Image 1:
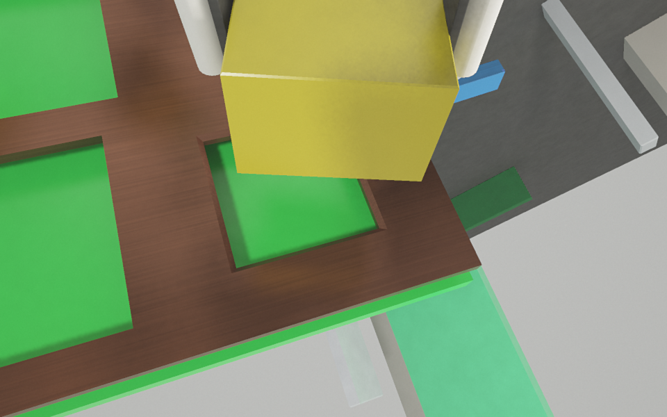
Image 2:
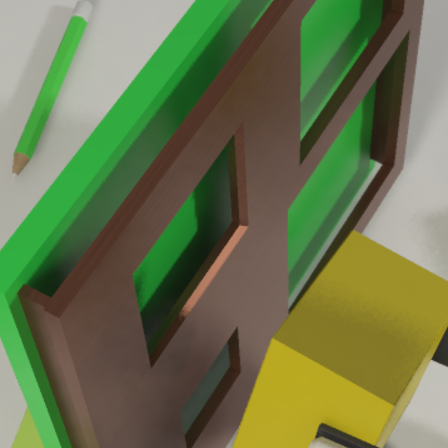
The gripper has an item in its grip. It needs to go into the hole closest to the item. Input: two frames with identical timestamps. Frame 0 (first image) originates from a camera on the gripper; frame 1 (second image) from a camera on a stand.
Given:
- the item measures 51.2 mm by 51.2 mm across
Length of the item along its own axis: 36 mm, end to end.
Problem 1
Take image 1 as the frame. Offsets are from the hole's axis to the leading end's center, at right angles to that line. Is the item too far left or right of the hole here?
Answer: right
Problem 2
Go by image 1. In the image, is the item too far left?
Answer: No
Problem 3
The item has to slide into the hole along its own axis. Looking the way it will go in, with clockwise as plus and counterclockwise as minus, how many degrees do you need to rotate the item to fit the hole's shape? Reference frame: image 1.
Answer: -20°
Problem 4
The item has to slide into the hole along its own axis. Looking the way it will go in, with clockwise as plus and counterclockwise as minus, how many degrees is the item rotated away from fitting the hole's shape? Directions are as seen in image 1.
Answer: +20°
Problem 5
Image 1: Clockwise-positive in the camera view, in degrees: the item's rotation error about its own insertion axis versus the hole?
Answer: 20°
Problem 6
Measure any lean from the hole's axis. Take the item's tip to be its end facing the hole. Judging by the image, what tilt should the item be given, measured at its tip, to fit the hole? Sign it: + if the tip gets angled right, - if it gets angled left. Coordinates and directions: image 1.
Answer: -2°
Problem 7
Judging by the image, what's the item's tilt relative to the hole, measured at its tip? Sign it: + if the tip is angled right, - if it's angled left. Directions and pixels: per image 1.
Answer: 2°
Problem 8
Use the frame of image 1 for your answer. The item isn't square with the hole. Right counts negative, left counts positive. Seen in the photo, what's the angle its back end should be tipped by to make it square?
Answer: -2°
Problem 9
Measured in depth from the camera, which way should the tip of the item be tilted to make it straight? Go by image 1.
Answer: Away from the camera
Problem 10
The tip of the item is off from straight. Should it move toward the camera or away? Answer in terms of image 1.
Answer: away
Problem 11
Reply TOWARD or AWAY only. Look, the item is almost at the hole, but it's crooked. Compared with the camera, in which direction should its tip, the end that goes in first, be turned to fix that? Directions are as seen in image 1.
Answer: AWAY
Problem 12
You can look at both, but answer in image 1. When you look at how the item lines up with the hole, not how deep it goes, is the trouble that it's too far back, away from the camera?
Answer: Yes
